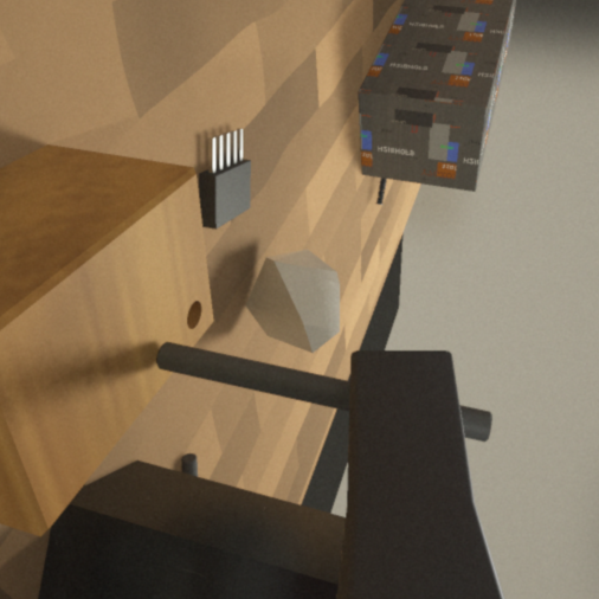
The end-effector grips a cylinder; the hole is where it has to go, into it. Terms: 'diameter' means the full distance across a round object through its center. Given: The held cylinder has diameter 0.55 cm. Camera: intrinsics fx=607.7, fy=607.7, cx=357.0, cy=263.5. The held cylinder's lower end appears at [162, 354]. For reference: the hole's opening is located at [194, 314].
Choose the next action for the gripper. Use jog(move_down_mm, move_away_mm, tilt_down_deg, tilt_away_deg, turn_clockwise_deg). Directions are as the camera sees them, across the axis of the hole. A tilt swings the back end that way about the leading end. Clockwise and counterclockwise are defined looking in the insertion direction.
jog(-9.3, 11.5, 0, -4, 0)
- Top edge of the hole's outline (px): [198, 300]
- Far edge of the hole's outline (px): [200, 316]
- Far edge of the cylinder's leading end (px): [167, 355]
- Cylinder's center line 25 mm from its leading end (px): [284, 381]
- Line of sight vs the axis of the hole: 64°
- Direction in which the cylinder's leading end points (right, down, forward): [-0.97, -0.18, 0.14]
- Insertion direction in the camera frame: [-0.96, -0.17, 0.21]
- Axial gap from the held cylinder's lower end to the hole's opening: 1.2 mm
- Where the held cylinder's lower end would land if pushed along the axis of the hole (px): [156, 353]
